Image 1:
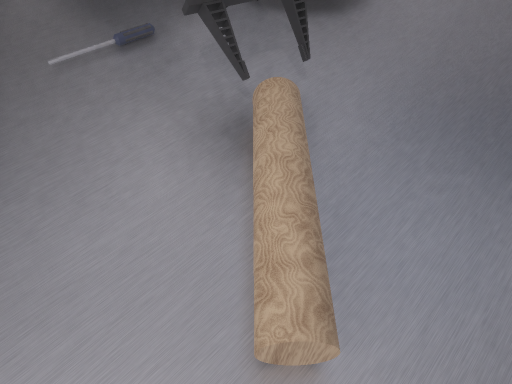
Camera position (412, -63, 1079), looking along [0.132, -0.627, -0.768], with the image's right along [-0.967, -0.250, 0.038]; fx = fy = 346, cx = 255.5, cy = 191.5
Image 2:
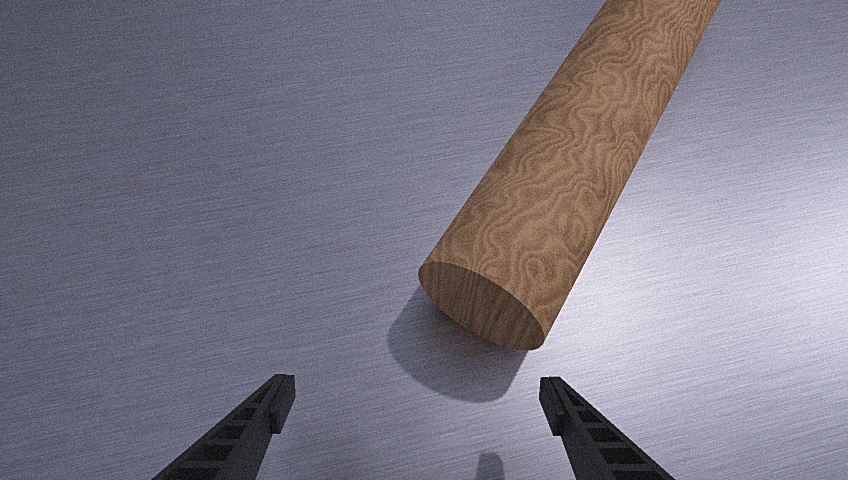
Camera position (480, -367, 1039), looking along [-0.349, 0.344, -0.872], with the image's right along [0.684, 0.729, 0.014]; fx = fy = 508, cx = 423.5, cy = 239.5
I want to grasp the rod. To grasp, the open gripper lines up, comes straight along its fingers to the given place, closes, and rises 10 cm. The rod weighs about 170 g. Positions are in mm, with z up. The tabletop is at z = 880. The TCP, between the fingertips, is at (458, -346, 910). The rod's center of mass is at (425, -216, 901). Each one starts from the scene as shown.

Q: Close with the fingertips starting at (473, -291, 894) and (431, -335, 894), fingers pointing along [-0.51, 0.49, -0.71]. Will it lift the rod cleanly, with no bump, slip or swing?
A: No

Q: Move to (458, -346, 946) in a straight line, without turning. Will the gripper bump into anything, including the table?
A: No.

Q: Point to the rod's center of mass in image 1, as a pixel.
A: (283, 189)

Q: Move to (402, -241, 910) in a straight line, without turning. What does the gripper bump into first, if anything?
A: The rod

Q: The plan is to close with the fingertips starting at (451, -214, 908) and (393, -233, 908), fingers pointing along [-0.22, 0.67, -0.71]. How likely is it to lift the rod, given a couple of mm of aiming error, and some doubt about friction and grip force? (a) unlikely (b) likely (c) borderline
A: b

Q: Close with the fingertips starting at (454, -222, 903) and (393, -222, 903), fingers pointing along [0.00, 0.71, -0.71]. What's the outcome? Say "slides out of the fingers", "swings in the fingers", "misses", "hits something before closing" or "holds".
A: holds

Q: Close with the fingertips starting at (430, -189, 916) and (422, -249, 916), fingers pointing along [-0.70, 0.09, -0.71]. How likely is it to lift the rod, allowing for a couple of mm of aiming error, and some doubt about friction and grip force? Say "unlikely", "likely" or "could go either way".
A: unlikely

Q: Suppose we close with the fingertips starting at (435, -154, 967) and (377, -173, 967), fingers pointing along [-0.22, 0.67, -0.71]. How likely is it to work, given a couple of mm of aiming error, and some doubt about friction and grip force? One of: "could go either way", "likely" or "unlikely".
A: unlikely

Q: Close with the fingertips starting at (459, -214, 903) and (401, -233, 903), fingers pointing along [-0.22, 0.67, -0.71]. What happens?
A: It's held firmly, and lifts cleanly.

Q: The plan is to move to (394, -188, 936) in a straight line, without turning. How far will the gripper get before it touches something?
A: All the way
